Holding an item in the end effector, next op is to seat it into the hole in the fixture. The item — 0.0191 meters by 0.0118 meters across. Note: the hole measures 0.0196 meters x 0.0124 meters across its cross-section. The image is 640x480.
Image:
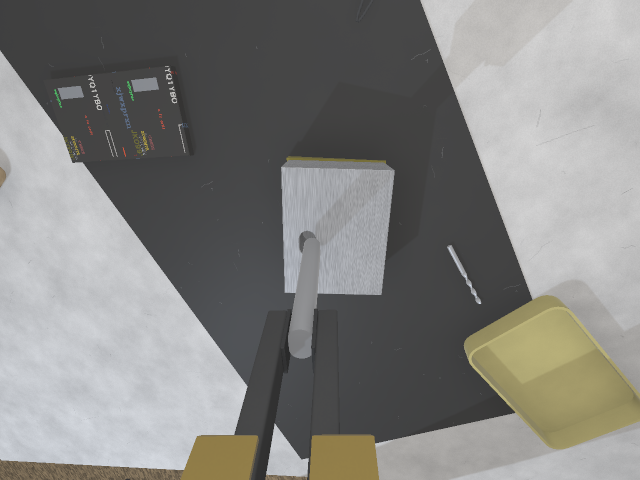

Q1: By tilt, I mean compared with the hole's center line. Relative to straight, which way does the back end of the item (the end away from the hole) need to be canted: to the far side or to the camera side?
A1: Camera side

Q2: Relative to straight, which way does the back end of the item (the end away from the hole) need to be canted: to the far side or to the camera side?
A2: Camera side

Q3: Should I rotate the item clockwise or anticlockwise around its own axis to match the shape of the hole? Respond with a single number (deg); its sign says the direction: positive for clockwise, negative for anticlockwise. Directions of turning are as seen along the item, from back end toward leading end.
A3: 3

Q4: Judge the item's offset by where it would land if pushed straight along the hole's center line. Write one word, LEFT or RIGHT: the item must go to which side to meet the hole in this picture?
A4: LEFT

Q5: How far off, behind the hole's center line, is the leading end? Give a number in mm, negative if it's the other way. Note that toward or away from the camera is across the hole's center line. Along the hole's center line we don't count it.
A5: 0

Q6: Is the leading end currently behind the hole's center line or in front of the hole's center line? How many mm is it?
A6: 0 mm

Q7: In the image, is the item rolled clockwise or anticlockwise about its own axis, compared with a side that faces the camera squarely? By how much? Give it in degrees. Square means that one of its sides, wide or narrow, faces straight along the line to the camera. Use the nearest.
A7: 9° anticlockwise

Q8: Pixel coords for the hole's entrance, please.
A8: [307, 243]

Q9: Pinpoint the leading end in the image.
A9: [312, 249]

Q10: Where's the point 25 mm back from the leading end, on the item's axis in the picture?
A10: [310, 266]

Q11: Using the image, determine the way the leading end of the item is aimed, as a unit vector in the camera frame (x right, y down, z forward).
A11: [0.01, -0.48, 0.88]

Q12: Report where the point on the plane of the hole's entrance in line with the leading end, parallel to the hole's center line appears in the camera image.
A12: [312, 244]

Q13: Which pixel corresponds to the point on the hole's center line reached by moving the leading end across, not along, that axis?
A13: [306, 247]
